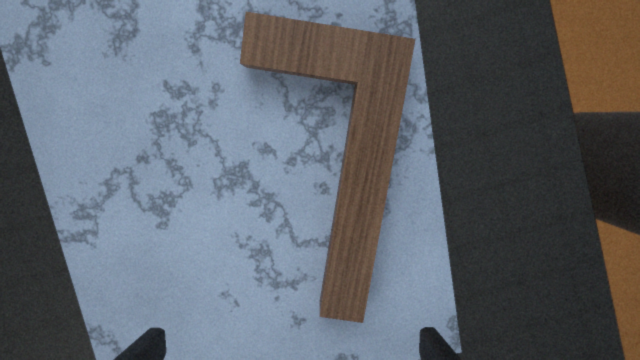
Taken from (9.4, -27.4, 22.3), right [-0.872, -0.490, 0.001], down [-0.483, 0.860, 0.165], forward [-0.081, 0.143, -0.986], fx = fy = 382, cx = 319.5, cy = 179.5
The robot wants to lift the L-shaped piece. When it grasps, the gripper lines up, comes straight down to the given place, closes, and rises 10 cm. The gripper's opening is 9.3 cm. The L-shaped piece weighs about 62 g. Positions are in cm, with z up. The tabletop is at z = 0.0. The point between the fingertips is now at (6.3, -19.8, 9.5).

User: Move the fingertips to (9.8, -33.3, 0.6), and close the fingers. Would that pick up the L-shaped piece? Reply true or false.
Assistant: false

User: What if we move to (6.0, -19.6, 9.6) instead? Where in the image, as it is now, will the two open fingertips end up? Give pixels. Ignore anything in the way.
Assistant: (169, 351) and (423, 351)

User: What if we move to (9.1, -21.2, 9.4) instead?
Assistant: (111, 274) and (371, 274)

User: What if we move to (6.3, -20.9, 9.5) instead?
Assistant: (179, 316) and (435, 316)

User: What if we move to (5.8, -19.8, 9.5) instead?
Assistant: (178, 348) and (431, 347)

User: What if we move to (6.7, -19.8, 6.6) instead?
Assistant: (183, 299) and (394, 299)

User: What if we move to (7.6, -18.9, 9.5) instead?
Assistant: (124, 345) and (377, 345)

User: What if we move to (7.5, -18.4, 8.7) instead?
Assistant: (130, 346) and (369, 345)

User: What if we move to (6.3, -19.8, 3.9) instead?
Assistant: (209, 277) and (391, 277)
